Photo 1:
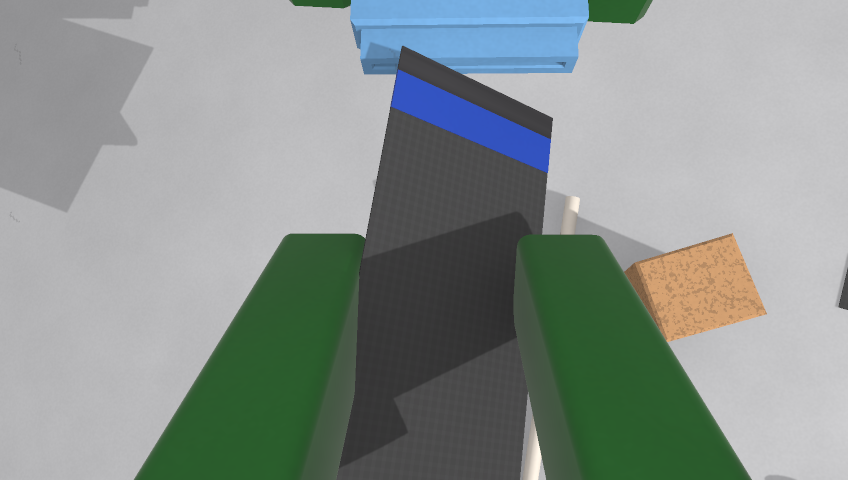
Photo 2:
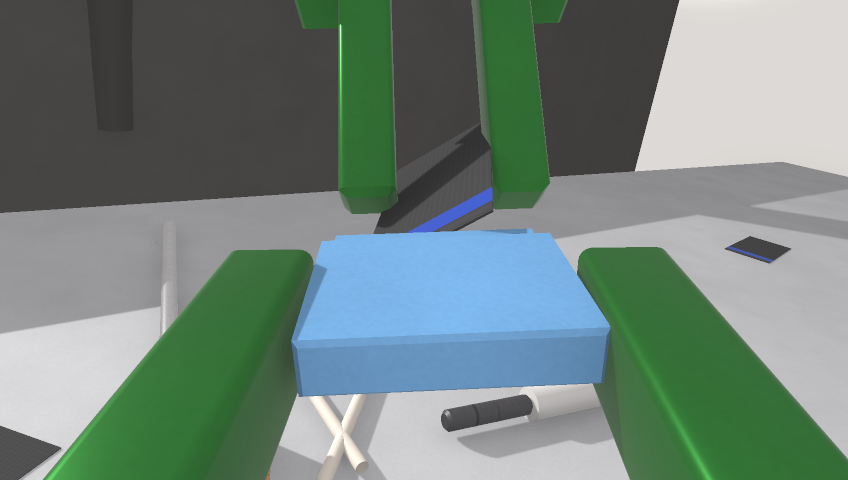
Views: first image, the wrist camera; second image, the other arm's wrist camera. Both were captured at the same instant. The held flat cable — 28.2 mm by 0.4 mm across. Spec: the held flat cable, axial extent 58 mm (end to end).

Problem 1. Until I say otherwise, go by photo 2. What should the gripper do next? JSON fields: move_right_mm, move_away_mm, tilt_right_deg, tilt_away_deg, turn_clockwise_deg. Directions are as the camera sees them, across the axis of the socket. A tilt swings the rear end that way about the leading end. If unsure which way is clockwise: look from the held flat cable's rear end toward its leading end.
{"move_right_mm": 2.4, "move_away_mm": -1.4, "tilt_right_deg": -8, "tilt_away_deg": 3, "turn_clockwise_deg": -31}
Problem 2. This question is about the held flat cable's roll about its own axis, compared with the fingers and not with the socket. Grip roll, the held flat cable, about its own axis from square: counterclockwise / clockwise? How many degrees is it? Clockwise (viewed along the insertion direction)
Clockwise, 31.5°
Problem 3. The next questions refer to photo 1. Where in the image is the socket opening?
(468, 65)
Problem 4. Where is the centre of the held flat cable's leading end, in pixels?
(482, 84)
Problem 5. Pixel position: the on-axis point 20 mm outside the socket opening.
(469, 190)
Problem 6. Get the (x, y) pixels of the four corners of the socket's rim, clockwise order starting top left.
(375, 64), (562, 63), (561, 66), (375, 68)
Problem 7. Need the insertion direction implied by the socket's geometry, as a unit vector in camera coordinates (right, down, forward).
[0.01, -0.97, 0.24]
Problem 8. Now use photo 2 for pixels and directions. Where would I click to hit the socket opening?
(434, 244)
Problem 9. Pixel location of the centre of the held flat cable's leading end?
(420, 248)
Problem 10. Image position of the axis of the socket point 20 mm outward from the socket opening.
(428, 204)
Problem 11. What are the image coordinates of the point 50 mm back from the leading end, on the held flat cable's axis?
(440, 154)
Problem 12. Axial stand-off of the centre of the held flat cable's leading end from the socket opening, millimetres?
2.3 mm
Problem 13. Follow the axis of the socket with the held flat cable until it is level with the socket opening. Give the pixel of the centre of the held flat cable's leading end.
(421, 254)
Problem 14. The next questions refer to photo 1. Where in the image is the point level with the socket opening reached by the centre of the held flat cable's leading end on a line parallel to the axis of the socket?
(482, 71)
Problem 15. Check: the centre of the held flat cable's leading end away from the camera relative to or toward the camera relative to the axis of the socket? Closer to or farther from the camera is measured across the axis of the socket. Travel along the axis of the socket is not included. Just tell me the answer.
Away
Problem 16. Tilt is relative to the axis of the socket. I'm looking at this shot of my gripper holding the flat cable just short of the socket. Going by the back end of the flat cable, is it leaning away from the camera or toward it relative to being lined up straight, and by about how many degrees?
Toward the camera, 4.4°
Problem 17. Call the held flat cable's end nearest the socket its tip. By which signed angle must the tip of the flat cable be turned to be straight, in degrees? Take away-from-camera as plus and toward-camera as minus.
-4.4°
